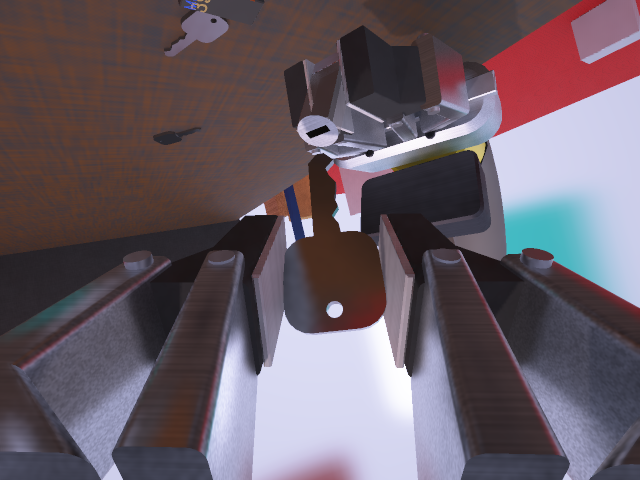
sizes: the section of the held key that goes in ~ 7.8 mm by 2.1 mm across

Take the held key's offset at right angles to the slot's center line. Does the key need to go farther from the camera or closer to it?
Farther from the camera, by 3 mm.

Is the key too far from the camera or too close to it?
Too close to the camera, by 3 mm.

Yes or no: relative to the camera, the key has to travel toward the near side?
No

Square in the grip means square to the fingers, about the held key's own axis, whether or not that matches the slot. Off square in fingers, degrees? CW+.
-8°

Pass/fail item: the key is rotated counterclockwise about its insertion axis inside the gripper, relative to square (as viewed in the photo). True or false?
True

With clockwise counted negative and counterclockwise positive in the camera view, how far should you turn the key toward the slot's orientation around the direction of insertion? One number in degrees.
+25°

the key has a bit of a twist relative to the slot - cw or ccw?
cw

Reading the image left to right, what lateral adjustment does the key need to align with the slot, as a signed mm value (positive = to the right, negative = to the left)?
-3 mm

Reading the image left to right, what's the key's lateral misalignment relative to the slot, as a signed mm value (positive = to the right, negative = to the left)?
+3 mm

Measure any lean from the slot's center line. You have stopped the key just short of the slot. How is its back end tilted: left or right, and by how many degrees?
Right, 15°

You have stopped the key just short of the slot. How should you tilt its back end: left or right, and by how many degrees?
Left, 15°

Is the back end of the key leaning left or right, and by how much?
Right, 15°
